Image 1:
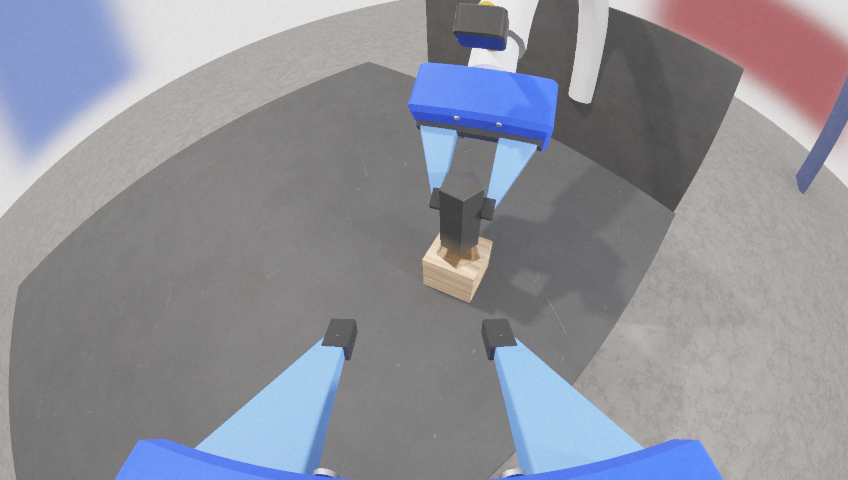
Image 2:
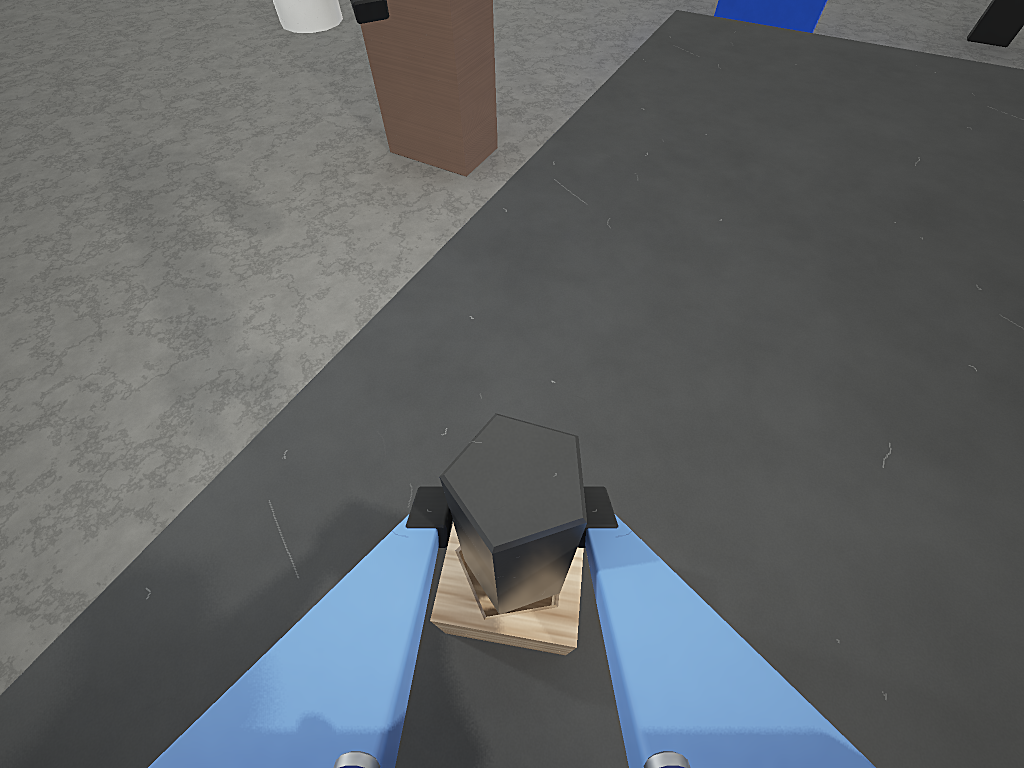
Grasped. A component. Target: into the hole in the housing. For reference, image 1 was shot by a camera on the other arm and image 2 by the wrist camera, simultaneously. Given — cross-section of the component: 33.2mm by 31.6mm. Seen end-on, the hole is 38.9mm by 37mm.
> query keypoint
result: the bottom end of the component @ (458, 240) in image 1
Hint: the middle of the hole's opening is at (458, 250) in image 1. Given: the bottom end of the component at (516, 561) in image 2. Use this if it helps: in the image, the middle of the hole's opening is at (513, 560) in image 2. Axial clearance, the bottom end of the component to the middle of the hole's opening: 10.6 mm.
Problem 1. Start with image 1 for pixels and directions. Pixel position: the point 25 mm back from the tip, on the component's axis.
(459, 221)

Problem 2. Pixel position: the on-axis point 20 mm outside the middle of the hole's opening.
(459, 235)

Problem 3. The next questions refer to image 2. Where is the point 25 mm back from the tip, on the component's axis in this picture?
(516, 537)

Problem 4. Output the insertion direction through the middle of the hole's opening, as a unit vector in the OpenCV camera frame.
[0.01, 0.56, 0.83]

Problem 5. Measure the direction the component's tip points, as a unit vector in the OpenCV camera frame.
[0.00, 0.60, 0.80]

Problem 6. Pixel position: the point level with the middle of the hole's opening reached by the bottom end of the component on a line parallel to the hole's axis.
(516, 568)

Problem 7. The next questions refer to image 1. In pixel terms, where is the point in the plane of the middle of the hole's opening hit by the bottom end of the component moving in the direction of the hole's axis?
(458, 247)

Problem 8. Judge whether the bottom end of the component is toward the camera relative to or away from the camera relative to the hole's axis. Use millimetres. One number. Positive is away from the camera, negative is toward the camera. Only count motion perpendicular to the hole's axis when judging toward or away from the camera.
2.9

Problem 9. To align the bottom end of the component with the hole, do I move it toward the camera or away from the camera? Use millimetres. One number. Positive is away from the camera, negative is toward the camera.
-2.9

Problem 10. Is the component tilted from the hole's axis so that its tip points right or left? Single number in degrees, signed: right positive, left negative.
1

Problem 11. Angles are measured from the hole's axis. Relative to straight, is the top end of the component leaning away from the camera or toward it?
It leans 2 degrees toward the camera.

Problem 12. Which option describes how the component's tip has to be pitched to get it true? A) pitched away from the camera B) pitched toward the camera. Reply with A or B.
B

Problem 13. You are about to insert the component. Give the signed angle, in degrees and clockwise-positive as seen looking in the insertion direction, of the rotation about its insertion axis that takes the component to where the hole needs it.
+9°

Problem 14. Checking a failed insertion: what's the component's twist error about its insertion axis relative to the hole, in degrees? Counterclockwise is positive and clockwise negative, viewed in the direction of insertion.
9°
